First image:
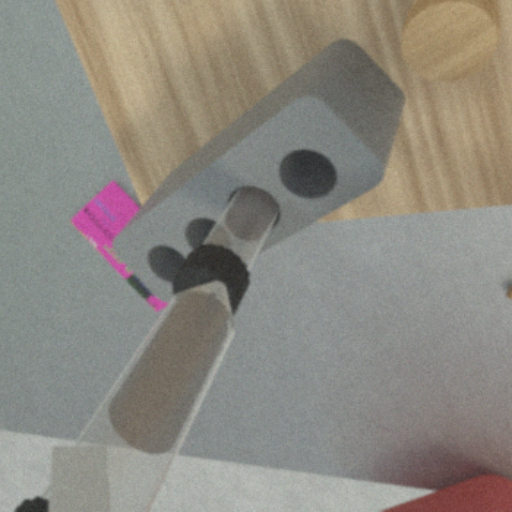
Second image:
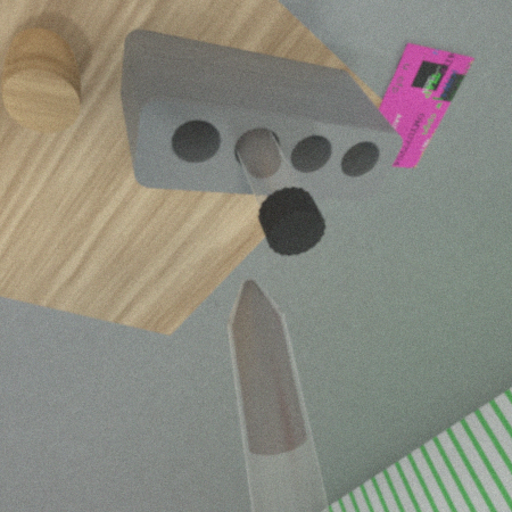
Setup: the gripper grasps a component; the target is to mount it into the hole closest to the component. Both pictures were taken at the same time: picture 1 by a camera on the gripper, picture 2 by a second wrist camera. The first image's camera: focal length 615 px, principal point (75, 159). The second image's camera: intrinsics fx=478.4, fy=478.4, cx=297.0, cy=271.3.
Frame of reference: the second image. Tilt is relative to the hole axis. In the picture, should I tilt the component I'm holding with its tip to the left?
Yes

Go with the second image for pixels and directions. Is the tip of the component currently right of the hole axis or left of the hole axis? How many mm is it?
right, 2.0 mm

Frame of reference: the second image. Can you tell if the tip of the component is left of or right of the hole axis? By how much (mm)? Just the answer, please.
right, 2.0 mm

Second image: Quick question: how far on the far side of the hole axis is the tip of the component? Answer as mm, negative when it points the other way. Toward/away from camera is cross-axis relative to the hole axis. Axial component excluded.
8.4

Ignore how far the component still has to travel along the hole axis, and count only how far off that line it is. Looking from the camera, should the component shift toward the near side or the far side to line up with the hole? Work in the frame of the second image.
Near side
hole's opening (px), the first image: (306, 175)
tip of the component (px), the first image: (218, 288)
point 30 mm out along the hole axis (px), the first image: (287, 214)
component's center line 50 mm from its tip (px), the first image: (156, 397)
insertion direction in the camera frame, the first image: [0.51, -0.44, 0.74]
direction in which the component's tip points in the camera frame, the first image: [0.48, -0.35, 0.80]
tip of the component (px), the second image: (249, 281)
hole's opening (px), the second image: (196, 143)
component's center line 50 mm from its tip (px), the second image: (272, 413)
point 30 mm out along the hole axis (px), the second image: (210, 184)
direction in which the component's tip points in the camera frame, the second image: [-0.20, -0.75, 0.63]
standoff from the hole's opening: 78.1 mm
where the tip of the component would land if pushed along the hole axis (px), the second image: (206, 157)
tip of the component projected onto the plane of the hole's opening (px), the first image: (284, 170)
